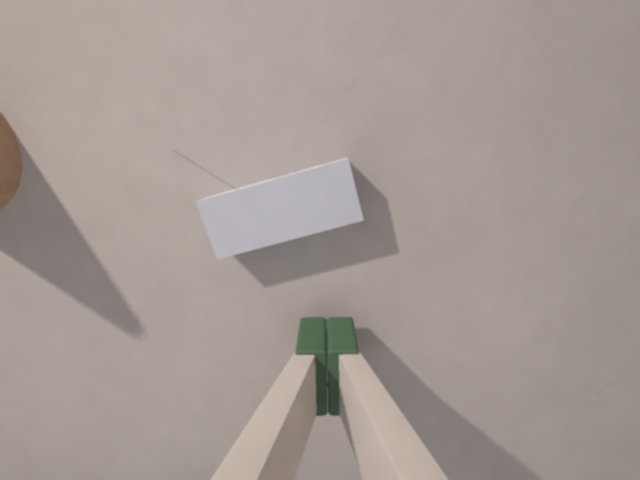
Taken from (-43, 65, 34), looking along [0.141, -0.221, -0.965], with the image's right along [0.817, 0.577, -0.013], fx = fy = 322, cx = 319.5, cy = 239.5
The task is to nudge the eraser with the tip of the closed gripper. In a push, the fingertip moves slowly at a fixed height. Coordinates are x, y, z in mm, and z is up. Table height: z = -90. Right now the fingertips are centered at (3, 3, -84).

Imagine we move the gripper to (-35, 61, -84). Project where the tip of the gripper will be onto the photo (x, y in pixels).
(336, 175)

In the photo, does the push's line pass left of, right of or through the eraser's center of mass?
Right of it

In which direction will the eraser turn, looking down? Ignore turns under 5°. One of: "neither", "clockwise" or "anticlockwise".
anticlockwise
